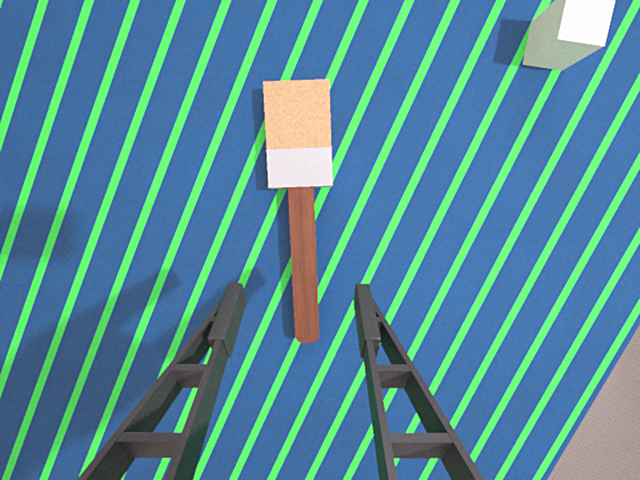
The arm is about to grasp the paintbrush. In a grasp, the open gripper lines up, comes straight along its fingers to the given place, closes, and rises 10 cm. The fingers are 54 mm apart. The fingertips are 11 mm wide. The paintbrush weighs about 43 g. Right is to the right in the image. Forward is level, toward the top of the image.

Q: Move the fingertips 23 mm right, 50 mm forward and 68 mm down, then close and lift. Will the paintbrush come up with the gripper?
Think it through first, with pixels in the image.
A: Open fingertips: (300, 197) and (374, 198)
Their height above the table: 7 mm
Way in: a finger hits the paintbrush at (298, 212).
Answer: No

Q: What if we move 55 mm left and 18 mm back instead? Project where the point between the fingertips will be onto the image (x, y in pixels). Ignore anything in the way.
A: (189, 327)

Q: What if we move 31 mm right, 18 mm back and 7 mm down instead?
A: (360, 321)
